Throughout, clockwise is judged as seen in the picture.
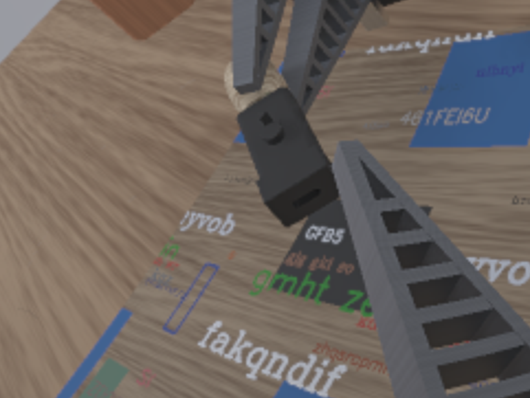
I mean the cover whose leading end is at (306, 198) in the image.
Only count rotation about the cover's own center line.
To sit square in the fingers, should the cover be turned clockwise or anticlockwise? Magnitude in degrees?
6° anticlockwise

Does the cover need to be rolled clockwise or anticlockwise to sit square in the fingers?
Anticlockwise
